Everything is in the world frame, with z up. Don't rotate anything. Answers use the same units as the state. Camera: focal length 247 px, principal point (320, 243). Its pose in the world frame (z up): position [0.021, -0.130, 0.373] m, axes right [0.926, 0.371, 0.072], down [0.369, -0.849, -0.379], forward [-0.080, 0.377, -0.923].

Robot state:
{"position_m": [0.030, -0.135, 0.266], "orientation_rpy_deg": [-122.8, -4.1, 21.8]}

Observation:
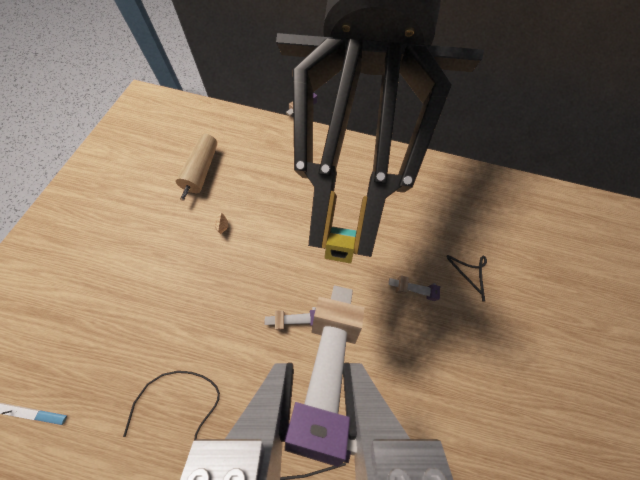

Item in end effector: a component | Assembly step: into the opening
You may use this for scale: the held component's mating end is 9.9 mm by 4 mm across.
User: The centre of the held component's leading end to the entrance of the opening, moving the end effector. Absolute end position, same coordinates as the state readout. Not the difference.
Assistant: [0.022, -0.112, 0.251]

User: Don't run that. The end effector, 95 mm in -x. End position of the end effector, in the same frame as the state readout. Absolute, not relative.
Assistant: [-0.065, -0.135, 0.266]
